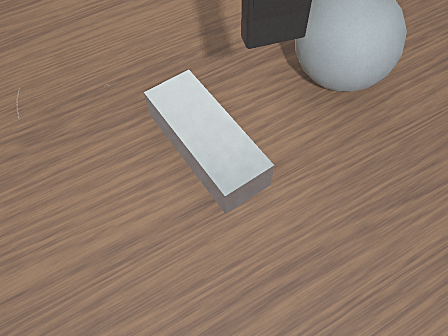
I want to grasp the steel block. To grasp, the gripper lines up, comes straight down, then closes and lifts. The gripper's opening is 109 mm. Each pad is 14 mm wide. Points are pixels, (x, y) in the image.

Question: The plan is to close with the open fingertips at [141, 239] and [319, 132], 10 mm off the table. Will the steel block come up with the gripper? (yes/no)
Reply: yes
